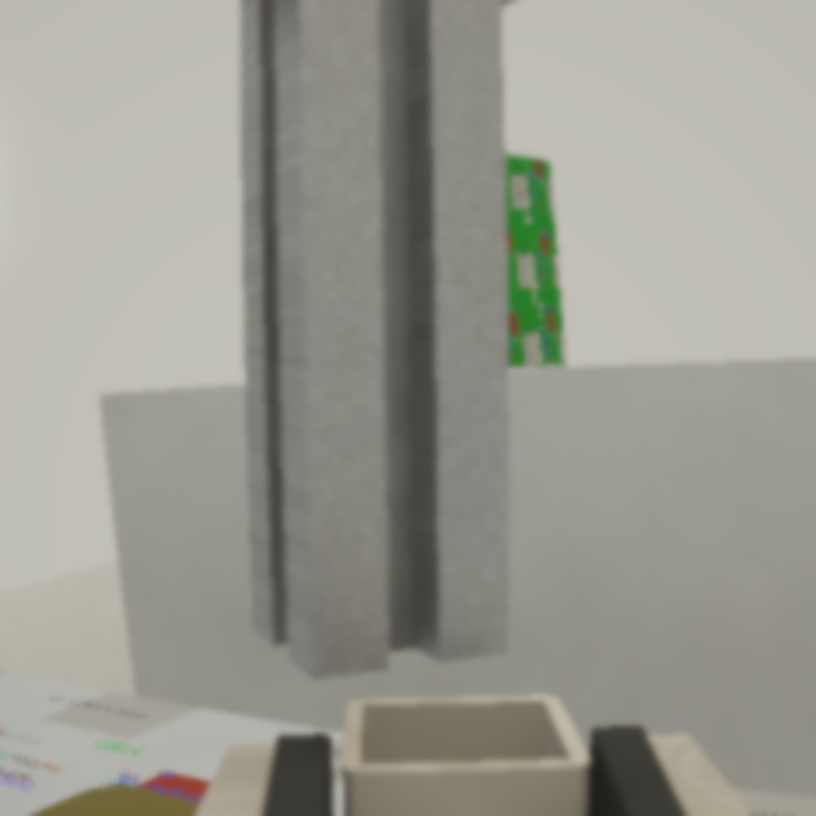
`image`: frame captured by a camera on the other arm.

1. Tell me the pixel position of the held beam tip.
(374, 641)
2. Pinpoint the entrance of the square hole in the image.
(459, 730)
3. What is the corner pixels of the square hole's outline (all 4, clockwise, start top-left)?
(363, 703), (544, 699), (571, 759), (359, 765)
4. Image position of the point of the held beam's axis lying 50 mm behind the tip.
(366, 141)
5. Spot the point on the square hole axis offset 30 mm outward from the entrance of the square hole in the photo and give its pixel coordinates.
(458, 439)
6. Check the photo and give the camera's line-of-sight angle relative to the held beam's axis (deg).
75 degrees
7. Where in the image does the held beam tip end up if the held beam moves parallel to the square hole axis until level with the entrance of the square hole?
(376, 731)
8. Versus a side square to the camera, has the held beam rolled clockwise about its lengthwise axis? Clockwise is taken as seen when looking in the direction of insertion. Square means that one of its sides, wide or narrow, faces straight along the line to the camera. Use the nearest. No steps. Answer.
no
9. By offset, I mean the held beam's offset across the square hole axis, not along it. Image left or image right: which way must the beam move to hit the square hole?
Image right
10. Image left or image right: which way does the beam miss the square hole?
Image left
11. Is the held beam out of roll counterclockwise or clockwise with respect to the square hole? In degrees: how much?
counterclockwise, 22 degrees
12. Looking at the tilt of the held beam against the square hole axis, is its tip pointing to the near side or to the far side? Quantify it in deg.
far side, 1 degree
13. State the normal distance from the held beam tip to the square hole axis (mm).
9 mm
